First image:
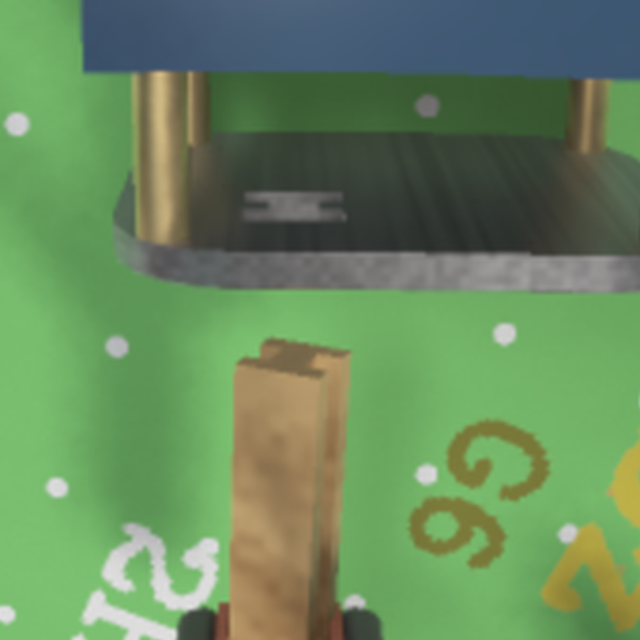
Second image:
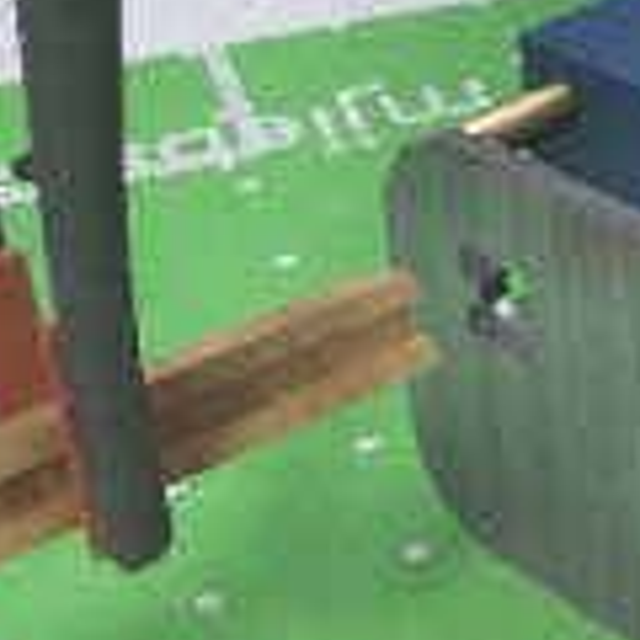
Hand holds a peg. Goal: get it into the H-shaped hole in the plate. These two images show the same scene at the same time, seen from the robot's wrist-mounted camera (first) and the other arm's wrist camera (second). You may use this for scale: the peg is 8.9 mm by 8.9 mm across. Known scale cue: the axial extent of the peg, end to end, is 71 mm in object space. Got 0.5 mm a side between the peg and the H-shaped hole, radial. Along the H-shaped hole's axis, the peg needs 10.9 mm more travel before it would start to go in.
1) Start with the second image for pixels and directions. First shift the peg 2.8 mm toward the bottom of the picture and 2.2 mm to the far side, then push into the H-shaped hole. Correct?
No. Swing the peg's back end 2 degrees toward the bottom of the picture, pivoting on its tip. Twist it 23 degrees clockwise, as seen from its back end. Then make that move, and slide it straight in.

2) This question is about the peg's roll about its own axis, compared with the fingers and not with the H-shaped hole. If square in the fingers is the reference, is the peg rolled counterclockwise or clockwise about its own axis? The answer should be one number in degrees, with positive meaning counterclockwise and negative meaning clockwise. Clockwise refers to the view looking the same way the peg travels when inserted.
22

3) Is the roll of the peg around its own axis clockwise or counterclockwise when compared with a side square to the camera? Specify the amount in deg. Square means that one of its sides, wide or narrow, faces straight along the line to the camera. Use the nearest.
12 degrees clockwise
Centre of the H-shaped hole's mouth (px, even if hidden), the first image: (293, 241)
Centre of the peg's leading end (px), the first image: (293, 357)
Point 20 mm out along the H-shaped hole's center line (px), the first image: (292, 425)
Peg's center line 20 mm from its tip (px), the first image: (286, 536)
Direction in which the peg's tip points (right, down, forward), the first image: [0.04, -0.90, -0.44]
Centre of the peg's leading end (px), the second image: (402, 316)
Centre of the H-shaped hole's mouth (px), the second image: (496, 304)
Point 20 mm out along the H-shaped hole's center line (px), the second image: (328, 389)
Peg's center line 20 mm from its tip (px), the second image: (216, 398)
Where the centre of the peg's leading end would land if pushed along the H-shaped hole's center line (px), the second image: (493, 272)
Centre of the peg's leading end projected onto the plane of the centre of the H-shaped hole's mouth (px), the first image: (294, 252)

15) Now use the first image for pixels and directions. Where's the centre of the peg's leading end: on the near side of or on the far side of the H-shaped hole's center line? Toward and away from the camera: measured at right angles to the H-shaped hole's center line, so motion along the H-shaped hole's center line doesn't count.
Near side

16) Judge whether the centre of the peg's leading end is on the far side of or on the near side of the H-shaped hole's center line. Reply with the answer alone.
Near side
